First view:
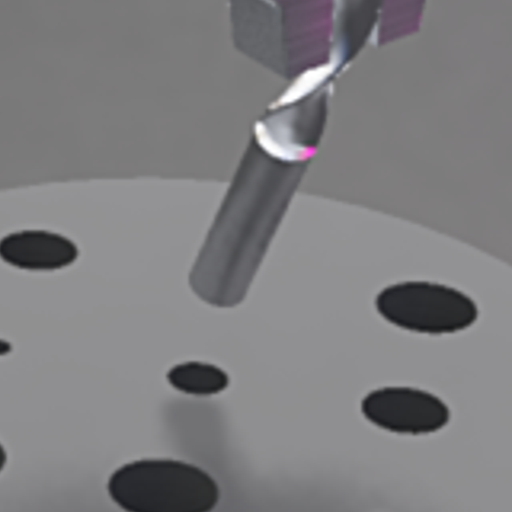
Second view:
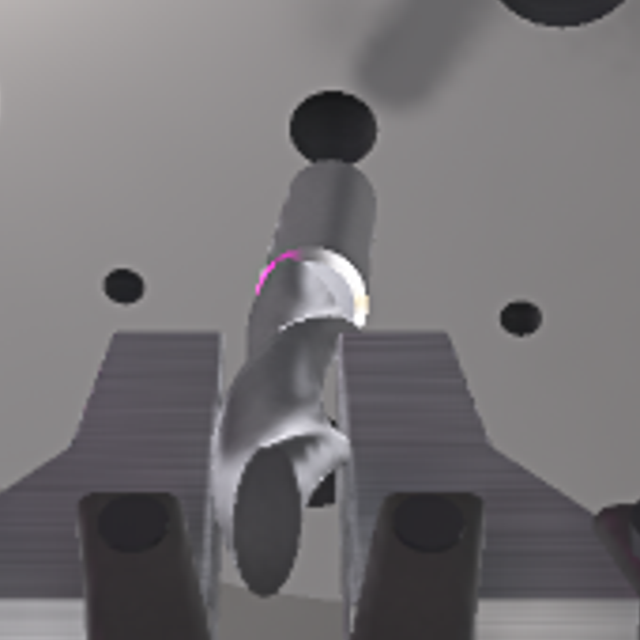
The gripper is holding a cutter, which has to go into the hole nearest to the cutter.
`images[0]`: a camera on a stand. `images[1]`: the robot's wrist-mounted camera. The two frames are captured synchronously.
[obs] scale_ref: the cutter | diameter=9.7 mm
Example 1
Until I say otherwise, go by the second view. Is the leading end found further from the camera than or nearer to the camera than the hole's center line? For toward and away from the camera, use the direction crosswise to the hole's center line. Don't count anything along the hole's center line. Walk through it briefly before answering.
The second view: leading end at (331,203), hole at (333,129)
The first view: leading end at (215,288), hole at (198,378)
Let g be the gap along the axis, d the offset away from the second view's camera, and s the offset to the right in the second view
s ≈ 0.3 mm
In the second view it looks 7.7 mm out along the axis: 0.52 g + 0.85 d = 7.7
In the first view it looks 14.7 mm out along the axis: 0.85 g + 0.41 d - 0.33 s = 14.7
Solving: g = 18.5 mm, d = -2.3 mm
Answer: Nearer
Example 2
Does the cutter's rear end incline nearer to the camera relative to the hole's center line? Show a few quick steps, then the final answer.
If it were straight, the cutter would be seen about 34° from end-on
It's seen about 14° from end-on
Its rear end leans 34 - 14 = 20° nearer to the camera, so its leading end points further from the camera
Answer: Yes
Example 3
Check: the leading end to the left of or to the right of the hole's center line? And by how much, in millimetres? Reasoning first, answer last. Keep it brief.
Leading end at (331,203), hole at (333,129)
Gap along the axis ≈ 18.6 mm
Pushed straight in, it lands at (337,112)
Its miss has a component of 2.8 px to the right
Scale that way ≈ 8.59 px/mm
Offset = 2.8 / 8.59 = 0.3 mm
Answer: 0.3 mm right
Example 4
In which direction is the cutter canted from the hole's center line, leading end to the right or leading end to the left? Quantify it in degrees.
2° right
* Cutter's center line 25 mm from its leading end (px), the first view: (265,181)
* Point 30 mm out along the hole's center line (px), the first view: (214,220)
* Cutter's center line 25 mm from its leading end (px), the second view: (317,270)
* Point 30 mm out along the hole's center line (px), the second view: (322,288)
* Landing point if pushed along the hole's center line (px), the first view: (204,385)
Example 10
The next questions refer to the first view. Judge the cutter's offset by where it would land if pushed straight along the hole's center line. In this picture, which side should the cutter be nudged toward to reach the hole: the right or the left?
It should be nudged toward the left.
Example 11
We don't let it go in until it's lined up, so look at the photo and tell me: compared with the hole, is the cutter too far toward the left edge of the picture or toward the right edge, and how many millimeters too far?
Toward the right edge, 1.3 mm
